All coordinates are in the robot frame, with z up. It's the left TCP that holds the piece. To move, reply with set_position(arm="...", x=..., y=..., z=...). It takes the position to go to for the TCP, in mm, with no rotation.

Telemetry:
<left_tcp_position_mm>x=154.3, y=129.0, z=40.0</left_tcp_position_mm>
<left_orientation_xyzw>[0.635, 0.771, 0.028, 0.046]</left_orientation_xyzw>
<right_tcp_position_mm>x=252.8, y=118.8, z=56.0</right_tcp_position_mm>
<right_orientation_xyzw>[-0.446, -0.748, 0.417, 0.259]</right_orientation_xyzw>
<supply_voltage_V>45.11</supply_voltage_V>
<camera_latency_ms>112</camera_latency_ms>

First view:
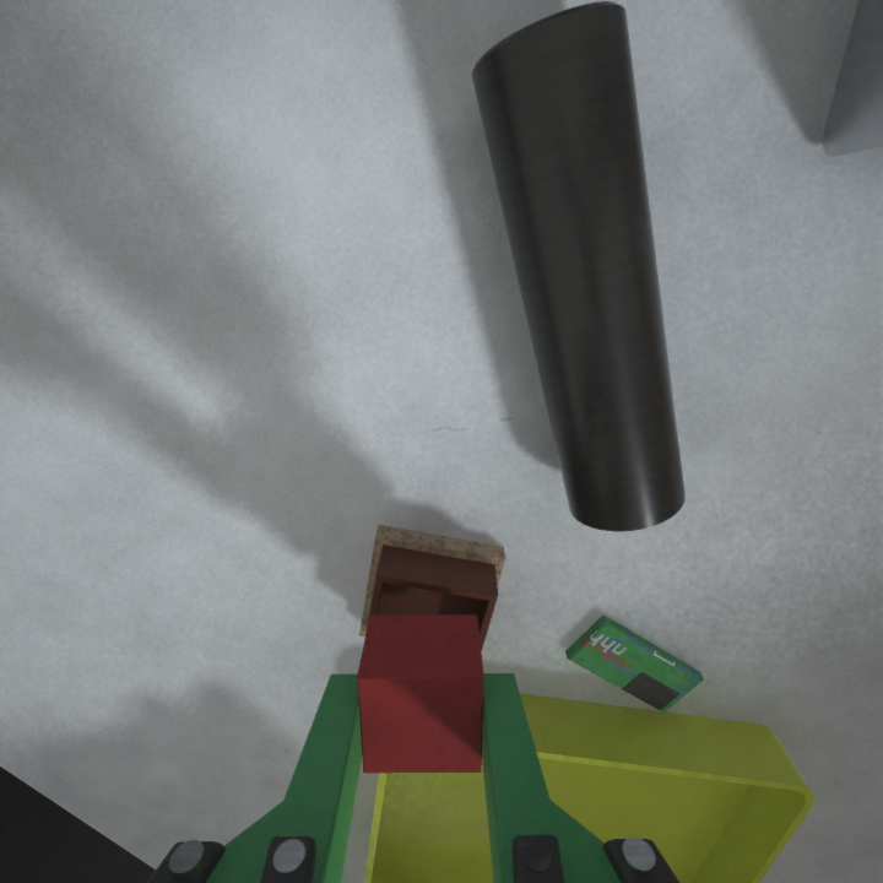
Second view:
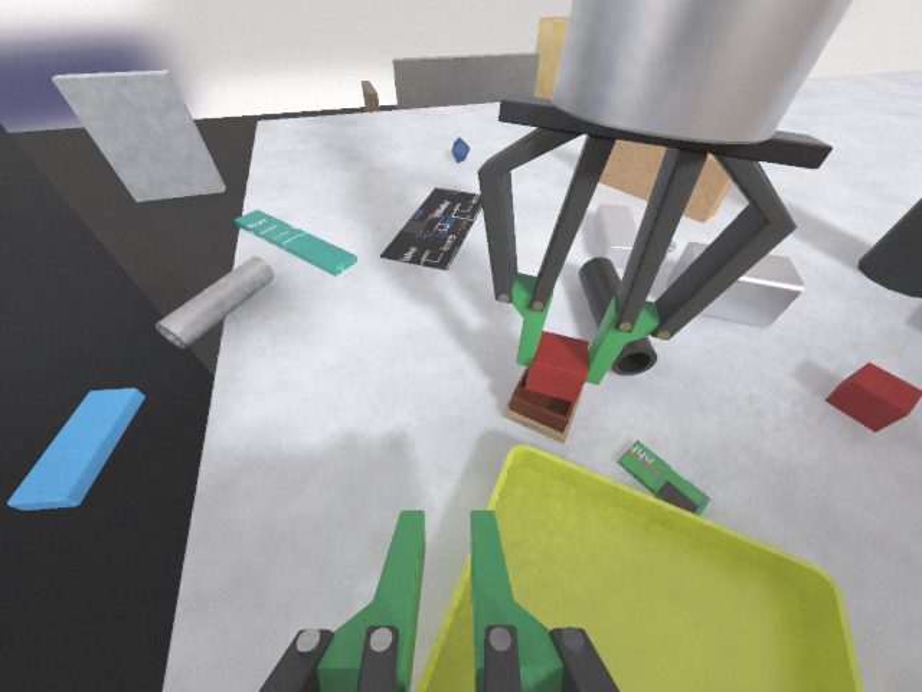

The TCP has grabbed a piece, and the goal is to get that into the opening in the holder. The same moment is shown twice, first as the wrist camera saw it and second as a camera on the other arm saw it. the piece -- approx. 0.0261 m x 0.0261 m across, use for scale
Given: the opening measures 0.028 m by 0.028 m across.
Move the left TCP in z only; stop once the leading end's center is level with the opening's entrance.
set_position(arm="left", x=154.3, y=129.0, z=31.4)
